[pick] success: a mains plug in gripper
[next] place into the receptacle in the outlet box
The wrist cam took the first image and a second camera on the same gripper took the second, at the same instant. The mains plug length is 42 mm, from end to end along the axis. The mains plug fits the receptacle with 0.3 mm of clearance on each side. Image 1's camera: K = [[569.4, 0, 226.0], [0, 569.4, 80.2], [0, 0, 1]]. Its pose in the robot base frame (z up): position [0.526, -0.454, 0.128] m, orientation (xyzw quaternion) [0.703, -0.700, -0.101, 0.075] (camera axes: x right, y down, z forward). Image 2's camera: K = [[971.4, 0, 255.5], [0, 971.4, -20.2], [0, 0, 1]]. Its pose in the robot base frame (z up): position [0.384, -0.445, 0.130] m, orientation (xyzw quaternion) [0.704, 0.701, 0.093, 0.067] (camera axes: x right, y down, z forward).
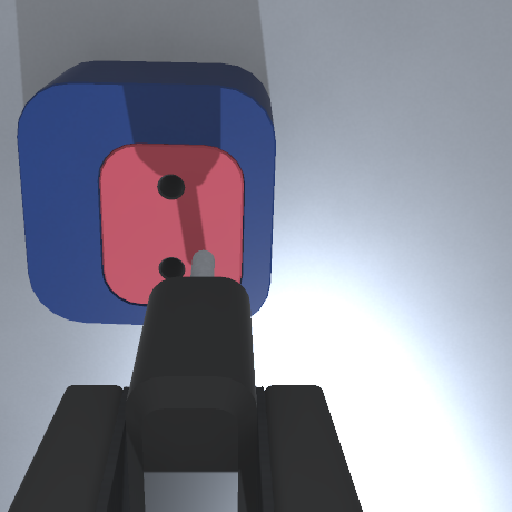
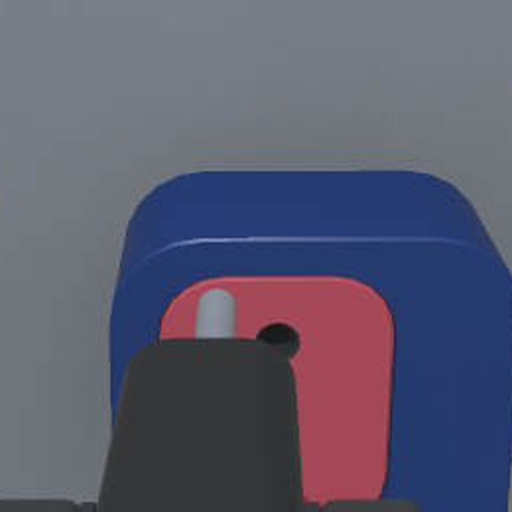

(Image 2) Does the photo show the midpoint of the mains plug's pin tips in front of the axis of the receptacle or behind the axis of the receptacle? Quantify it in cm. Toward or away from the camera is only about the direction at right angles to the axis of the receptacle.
1.14 cm in front

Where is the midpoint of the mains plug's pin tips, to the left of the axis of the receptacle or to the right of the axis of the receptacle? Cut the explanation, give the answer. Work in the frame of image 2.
left

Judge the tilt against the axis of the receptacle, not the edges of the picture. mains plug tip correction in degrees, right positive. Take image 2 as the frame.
-2

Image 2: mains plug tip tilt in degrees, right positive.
2

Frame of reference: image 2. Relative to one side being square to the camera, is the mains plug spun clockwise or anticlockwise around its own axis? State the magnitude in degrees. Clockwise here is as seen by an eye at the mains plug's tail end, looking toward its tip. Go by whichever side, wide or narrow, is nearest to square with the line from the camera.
4 deg anticlockwise
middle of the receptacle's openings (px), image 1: [171, 228]
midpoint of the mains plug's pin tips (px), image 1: [204, 301]
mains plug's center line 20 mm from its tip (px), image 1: [199, 375]
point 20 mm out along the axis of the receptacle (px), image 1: [156, 285]
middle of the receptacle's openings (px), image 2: [276, 408]
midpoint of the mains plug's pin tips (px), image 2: [217, 375]
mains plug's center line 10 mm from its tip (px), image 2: [214, 434]
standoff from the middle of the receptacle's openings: 0.87 cm
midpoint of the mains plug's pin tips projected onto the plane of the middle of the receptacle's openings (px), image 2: [218, 333]
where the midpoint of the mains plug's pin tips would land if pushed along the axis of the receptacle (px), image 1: [207, 276]

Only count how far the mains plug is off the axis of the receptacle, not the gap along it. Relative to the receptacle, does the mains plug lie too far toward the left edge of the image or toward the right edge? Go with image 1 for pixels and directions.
It lies too far toward the right edge.

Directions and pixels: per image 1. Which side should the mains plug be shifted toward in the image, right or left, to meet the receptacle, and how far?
Left, 9.2 mm
